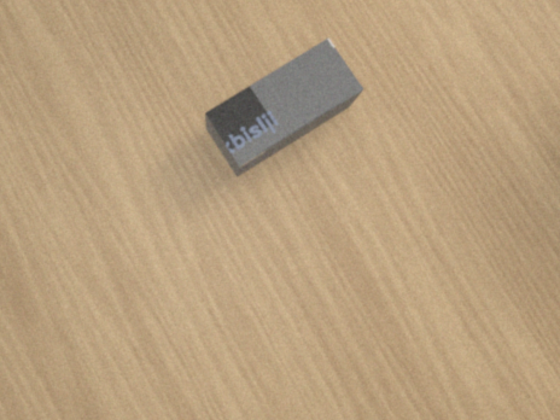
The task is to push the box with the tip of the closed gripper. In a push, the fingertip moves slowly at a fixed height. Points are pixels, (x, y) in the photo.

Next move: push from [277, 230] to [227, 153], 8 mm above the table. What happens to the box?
It slides, and turns clockwise by about 25° (seen from above).
